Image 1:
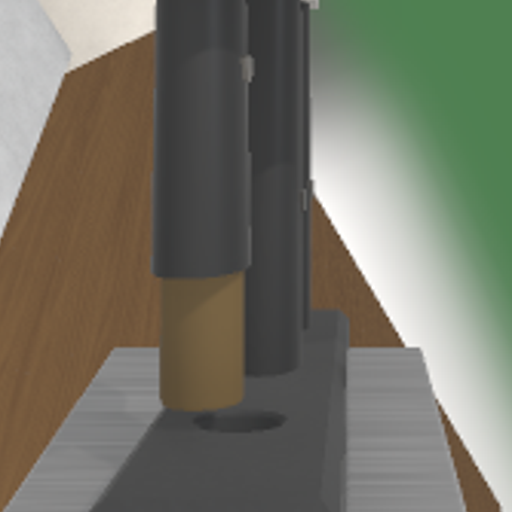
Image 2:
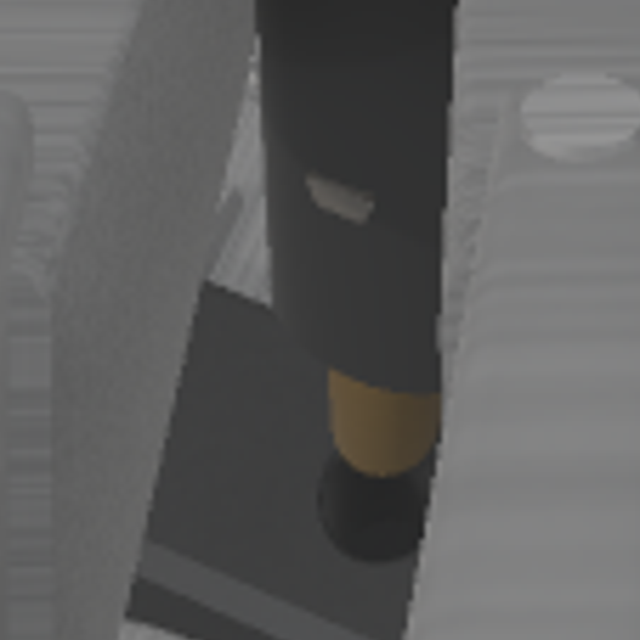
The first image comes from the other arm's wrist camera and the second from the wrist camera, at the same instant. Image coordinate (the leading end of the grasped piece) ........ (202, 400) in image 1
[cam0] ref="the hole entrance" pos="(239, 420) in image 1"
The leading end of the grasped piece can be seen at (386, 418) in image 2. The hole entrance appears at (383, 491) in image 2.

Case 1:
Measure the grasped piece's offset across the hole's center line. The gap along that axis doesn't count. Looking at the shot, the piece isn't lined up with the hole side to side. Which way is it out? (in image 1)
Left

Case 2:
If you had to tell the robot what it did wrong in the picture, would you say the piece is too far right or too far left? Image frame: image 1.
I'd say it's too far left.

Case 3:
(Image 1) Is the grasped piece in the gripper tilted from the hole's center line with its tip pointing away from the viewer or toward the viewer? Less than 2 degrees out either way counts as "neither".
neither

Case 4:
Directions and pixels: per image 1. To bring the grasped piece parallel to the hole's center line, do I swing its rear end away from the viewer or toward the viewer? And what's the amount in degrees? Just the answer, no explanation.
Away, 1 degree

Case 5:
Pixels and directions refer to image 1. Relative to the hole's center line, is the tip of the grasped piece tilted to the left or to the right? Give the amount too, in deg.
Right, 1 degree

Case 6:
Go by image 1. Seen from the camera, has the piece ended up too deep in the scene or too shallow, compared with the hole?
Too shallow

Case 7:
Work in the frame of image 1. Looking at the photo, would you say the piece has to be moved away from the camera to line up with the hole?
Yes
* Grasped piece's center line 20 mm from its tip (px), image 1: (201, 164)
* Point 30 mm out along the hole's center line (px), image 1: (245, 72)
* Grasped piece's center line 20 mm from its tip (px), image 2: (376, 224)
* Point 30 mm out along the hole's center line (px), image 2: (370, 207)
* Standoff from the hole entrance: 0.18 cm
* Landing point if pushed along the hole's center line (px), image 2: (387, 434)
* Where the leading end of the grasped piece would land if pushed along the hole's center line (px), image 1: (201, 423)
